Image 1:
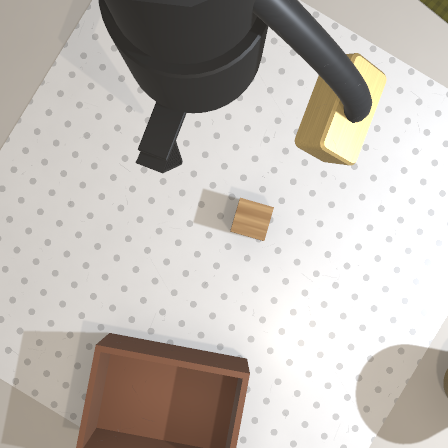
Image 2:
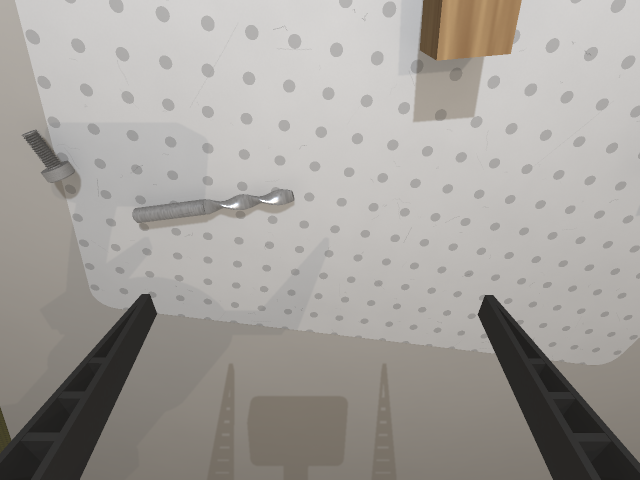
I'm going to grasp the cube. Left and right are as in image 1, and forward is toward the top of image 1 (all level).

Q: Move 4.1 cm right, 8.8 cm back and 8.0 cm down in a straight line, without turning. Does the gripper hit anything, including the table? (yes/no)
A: no
